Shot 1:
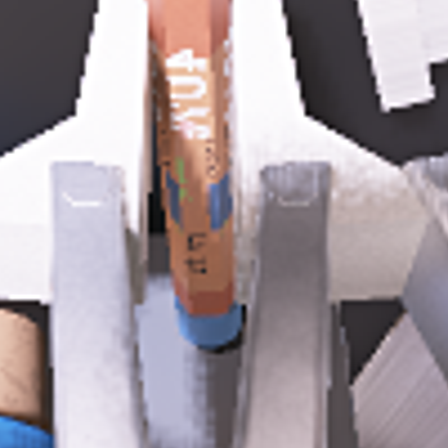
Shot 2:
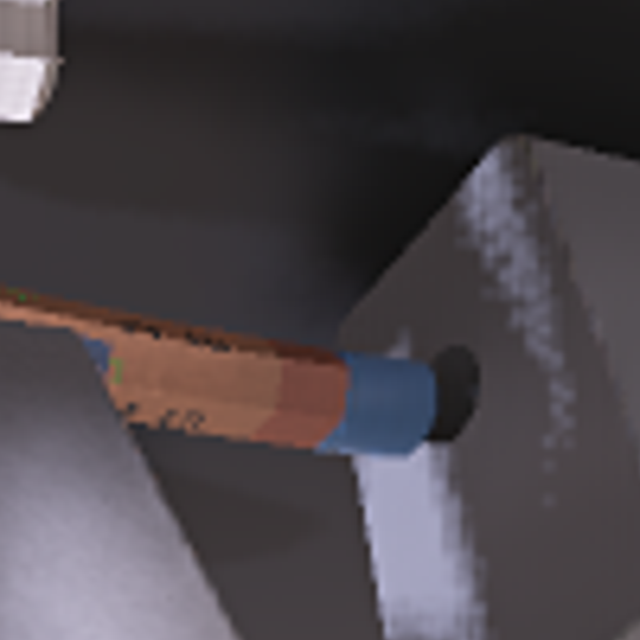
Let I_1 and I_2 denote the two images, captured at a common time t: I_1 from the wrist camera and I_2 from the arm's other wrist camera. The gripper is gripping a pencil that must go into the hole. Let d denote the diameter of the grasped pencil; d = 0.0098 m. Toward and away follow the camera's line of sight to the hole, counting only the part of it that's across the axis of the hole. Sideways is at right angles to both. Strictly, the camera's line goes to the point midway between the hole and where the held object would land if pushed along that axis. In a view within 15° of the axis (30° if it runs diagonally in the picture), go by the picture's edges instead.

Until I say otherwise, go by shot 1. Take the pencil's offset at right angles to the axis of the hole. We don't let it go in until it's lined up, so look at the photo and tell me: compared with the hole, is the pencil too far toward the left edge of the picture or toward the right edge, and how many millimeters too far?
Toward the left edge, 1.4 mm
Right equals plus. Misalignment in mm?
-1.4 mm
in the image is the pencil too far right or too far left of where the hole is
too far left
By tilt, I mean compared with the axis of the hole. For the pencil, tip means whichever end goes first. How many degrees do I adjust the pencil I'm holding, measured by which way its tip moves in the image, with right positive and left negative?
-3°
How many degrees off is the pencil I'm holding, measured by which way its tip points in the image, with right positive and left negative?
3°
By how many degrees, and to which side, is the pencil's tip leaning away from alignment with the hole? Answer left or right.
3 degrees, right
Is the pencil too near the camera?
Yes
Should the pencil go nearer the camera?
No
